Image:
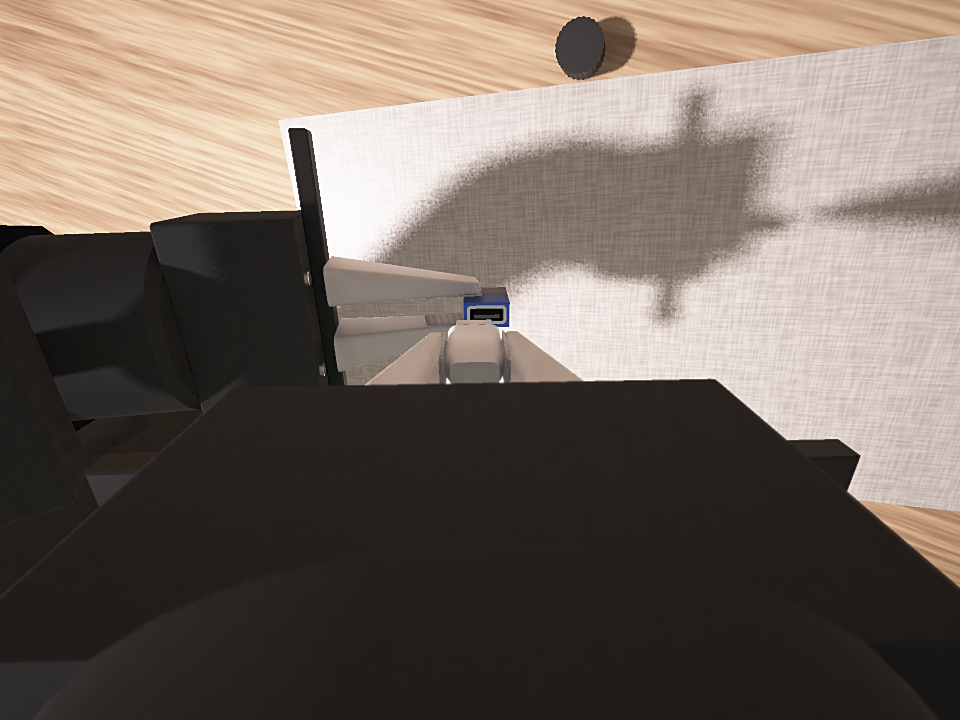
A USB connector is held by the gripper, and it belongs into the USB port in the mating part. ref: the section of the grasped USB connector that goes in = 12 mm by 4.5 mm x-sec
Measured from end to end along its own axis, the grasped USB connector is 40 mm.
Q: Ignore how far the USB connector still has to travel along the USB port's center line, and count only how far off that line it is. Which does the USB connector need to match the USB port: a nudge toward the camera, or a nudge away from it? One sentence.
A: It needs a nudge away from the camera.
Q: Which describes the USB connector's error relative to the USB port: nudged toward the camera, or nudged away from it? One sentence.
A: It's nudged toward the camera.
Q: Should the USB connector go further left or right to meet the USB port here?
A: right
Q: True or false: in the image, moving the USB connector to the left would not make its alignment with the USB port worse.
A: False
